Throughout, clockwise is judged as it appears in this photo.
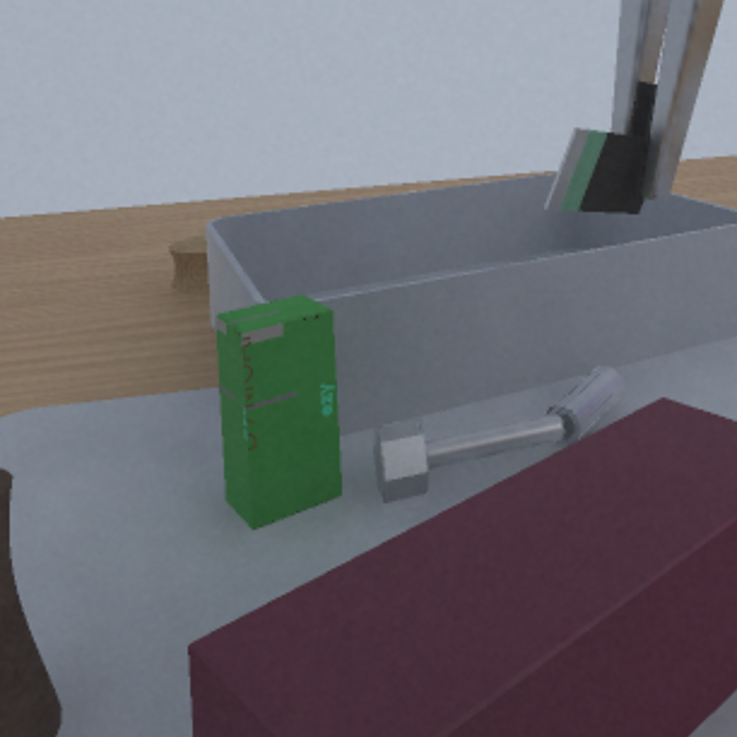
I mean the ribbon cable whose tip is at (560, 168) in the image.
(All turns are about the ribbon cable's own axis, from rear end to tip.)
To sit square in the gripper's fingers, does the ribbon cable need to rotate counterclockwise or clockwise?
counterclockwise

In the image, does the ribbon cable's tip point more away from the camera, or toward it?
toward
